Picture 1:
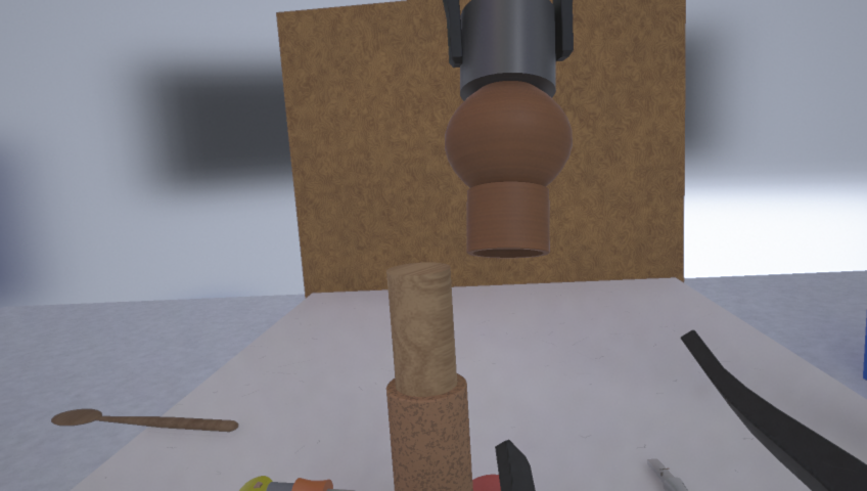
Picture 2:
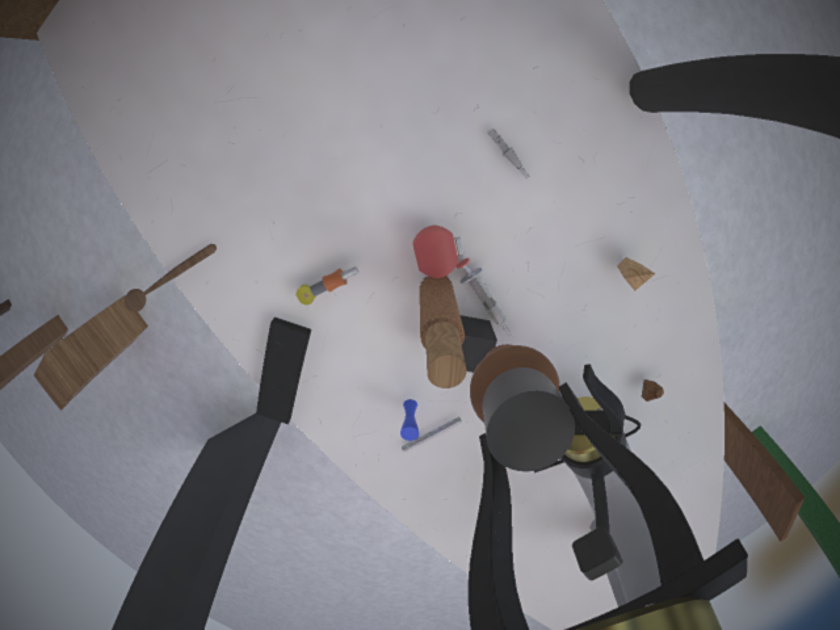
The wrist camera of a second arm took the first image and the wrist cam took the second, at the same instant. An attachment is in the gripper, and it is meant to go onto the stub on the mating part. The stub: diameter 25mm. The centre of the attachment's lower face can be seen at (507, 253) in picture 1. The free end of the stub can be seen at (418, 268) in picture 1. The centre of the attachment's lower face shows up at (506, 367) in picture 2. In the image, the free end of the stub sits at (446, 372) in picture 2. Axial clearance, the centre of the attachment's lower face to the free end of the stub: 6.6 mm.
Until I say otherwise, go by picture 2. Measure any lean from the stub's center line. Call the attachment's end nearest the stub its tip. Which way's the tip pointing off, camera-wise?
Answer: Away from the camera.
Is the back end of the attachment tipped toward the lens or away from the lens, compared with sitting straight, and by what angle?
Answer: Toward the lens, 17°
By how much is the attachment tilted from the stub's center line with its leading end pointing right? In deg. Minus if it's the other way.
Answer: 2
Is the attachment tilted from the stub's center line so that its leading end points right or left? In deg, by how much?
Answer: 2° right
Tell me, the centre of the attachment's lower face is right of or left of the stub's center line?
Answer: right
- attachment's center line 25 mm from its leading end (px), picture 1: (507, 185)
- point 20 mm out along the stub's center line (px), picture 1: (414, 217)
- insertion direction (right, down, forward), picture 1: [0.06, 0.99, 0.15]
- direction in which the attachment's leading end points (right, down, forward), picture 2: [0.10, -0.15, 0.98]
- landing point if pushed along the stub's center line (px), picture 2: (503, 361)
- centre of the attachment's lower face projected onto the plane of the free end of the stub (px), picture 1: (508, 271)
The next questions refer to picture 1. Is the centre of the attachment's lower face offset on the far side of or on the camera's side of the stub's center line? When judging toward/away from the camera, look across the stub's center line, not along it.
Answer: camera's side
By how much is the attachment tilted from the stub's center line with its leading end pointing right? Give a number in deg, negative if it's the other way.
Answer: -4
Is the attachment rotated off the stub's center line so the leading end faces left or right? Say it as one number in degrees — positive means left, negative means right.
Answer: 4
